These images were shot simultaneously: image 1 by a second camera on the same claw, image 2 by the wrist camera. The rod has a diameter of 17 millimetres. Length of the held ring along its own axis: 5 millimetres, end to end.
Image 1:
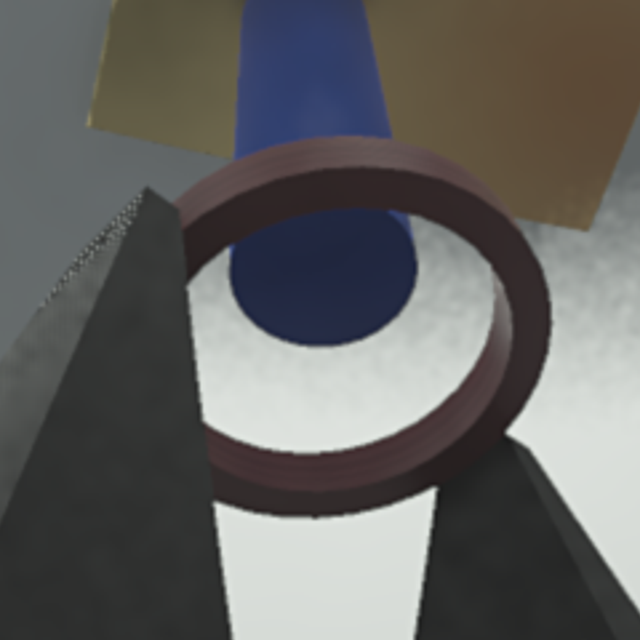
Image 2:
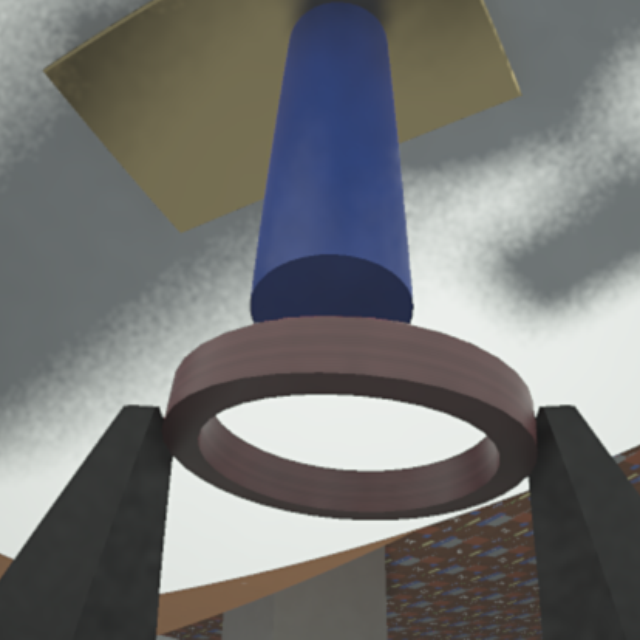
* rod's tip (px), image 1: (323,274)
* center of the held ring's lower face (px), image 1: (328,324)
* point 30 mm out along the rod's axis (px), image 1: (343,520)
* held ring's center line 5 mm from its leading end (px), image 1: (338,362)
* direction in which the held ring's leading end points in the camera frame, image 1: [-0.15, -0.36, 0.92]
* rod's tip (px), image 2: (331,312)
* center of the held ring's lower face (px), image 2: (351,416)
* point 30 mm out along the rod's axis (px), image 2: (326,602)
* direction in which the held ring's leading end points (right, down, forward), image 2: [0.07, -0.73, 0.68]
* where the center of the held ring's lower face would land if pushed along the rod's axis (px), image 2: (351,325)
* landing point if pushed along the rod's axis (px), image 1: (321,247)
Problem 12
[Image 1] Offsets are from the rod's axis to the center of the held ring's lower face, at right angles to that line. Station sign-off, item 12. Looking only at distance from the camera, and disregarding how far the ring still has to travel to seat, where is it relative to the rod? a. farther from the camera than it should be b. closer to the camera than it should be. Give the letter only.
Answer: b
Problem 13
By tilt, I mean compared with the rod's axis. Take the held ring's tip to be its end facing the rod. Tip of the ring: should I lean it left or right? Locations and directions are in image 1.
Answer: Right.
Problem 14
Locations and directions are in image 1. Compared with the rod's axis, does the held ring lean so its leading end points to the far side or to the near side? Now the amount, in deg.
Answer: far side, 0.7°
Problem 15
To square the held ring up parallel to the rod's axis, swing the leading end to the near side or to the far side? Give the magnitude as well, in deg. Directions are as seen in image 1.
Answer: near side, 0.7°
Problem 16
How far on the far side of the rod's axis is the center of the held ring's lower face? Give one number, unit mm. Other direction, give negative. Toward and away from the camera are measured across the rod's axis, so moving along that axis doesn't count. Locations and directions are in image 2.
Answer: +2.0
